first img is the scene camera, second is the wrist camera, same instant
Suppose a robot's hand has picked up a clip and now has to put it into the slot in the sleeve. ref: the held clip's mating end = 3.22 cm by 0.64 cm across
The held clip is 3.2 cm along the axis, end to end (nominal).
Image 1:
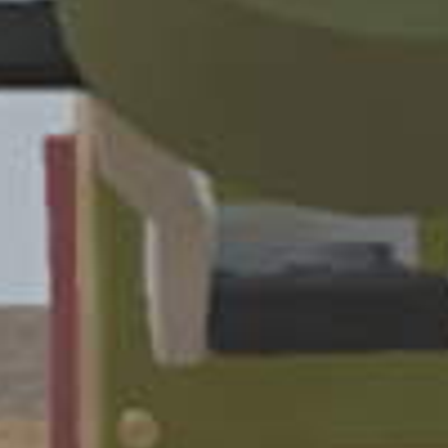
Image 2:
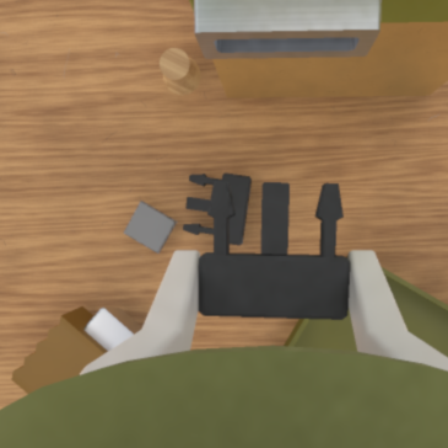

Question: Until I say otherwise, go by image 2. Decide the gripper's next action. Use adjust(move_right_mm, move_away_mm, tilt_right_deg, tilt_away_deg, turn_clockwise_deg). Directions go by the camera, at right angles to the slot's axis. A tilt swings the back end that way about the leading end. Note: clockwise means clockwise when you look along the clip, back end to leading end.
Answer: adjust(2.2, 2.2, 1, 0, 0)

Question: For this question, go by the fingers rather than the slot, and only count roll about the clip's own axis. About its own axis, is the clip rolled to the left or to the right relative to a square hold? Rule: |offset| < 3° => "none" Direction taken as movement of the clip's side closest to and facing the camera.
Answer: none
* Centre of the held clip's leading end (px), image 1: (306, 286)
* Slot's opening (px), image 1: (287, 267)
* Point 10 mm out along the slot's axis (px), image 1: (297, 277)
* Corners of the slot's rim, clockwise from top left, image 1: (179, 246), (393, 241), (393, 288), (180, 293)
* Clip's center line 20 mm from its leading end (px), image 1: (326, 307)
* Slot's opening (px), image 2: (285, 45)
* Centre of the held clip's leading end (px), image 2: (275, 183)
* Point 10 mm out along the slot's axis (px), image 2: (285, 90)
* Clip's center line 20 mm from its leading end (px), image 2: (273, 266)
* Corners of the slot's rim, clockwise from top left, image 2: (213, 39), (360, 37), (354, 50), (217, 52)
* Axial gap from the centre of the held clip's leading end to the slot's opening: 31.8 mm
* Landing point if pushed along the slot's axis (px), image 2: (276, 41)
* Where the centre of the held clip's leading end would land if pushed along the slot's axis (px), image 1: (272, 253)
